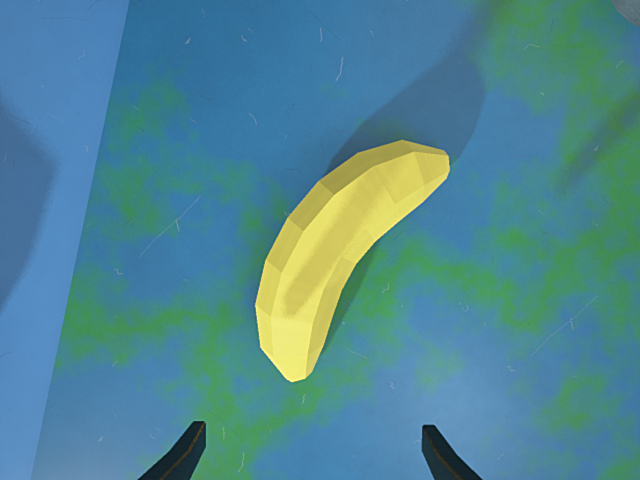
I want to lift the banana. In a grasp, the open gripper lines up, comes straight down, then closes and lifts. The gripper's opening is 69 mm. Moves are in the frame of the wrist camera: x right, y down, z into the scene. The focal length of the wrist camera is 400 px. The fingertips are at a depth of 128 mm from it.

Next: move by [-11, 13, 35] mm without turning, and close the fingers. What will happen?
The fingers miss it, and close on air.
